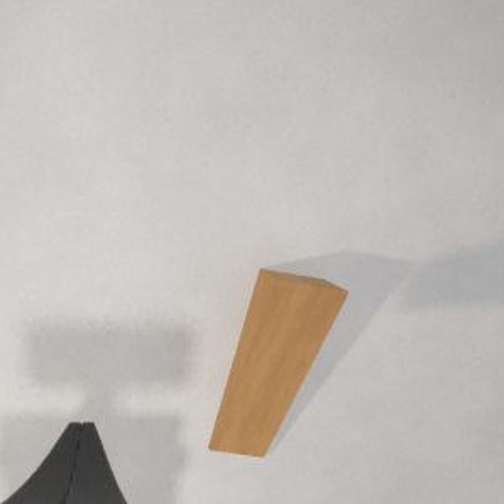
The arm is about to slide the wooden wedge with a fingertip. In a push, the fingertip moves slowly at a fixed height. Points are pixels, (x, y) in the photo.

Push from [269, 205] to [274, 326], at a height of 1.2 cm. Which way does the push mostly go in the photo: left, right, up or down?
down

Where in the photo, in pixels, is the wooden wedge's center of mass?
[273, 353]

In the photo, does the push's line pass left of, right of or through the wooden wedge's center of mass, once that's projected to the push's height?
Through it

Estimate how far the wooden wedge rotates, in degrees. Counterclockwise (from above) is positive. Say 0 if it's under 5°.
0
